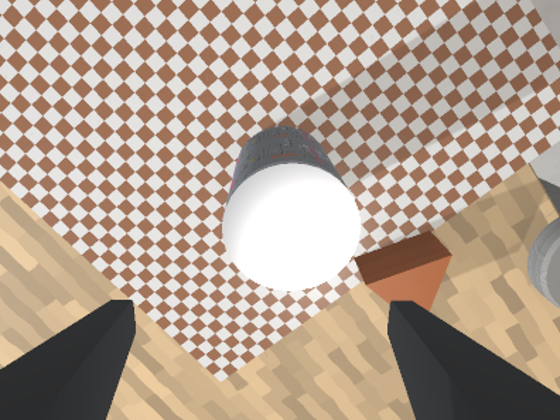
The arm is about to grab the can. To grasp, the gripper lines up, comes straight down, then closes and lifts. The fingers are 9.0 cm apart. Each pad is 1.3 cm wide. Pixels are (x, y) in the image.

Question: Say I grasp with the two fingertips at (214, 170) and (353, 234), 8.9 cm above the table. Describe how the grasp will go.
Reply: It's held firmly, and lifts cleanly.
